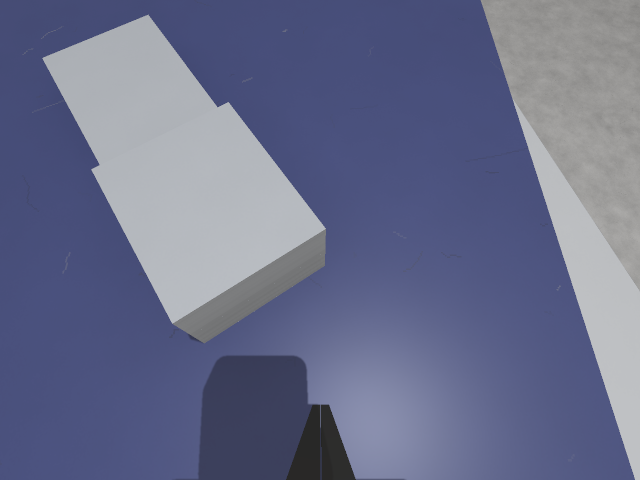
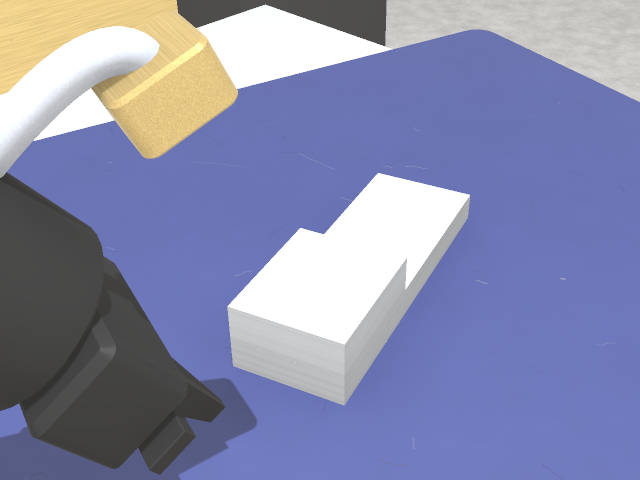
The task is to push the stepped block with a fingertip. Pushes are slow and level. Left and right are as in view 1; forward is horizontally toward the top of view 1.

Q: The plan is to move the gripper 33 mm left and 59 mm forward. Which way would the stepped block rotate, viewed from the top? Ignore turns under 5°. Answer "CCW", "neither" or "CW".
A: neither
